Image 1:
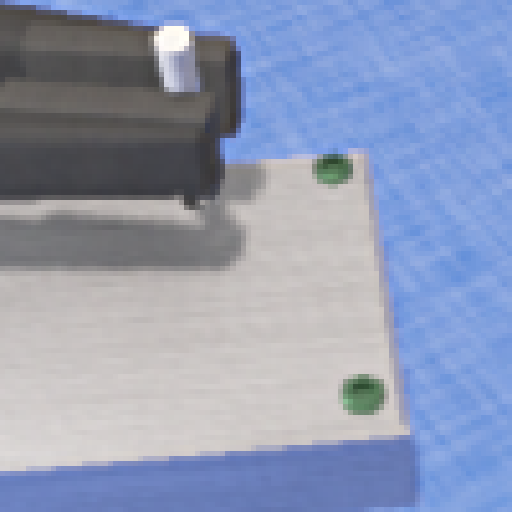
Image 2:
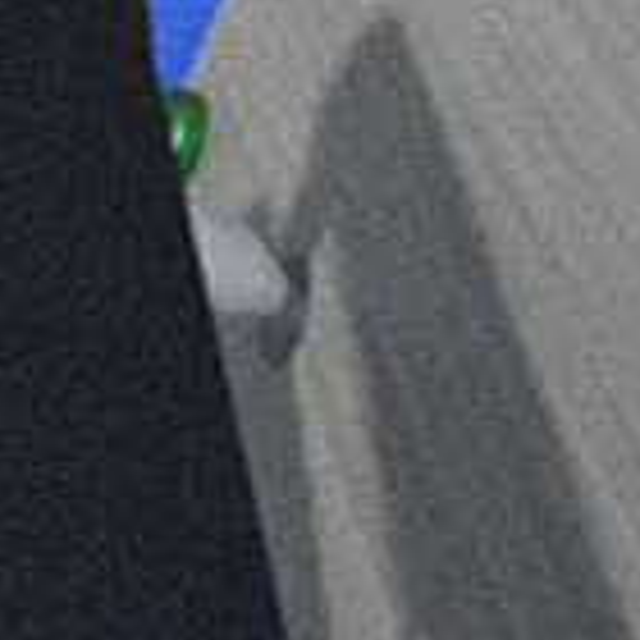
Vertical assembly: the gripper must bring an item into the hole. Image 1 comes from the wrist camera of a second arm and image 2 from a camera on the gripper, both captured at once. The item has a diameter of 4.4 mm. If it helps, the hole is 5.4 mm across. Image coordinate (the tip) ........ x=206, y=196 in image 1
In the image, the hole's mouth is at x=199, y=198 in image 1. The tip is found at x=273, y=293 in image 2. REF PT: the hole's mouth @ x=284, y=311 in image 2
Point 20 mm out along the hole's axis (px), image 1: x=186, y=88
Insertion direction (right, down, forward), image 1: [0.05, 0.71, 0.70]
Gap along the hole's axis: 0.4 mm
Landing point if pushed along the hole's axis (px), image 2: x=281, y=295
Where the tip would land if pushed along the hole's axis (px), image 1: x=206, y=198
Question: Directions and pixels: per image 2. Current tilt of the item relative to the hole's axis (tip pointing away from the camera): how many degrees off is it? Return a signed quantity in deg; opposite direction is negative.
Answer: 9
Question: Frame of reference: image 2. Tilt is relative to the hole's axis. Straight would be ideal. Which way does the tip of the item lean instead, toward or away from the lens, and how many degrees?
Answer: Away from the lens, 9°
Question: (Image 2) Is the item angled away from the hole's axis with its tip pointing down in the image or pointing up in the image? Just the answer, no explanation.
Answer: Down
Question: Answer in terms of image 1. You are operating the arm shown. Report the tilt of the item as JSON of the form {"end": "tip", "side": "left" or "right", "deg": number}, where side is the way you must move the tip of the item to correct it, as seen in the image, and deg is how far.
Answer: {"end": "tip", "side": "left", "deg": 3}
